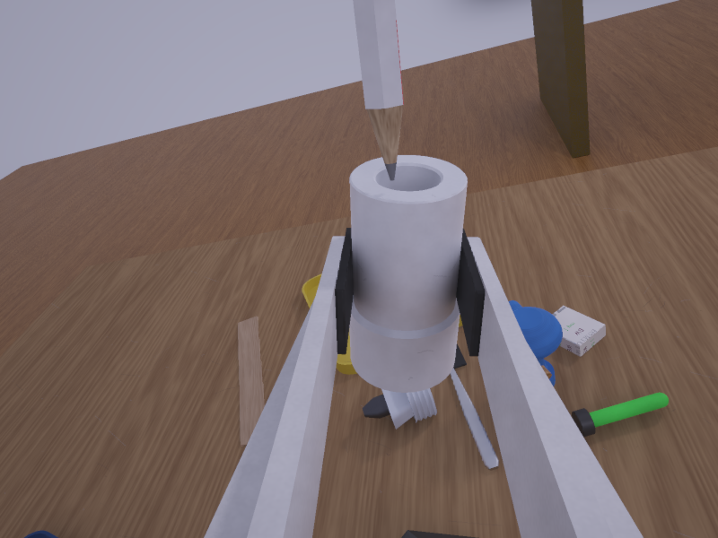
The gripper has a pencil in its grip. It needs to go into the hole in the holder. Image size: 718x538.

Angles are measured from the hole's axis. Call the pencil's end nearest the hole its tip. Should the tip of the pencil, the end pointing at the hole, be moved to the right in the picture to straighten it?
No

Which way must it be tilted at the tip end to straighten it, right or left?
left

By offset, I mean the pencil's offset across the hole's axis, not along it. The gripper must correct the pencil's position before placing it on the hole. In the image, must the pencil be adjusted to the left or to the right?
To the right

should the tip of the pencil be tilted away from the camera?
yes

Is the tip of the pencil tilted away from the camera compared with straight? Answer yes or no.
no

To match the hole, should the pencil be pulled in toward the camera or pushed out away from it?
Pushed out

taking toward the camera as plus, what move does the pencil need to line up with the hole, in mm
-8.0 mm
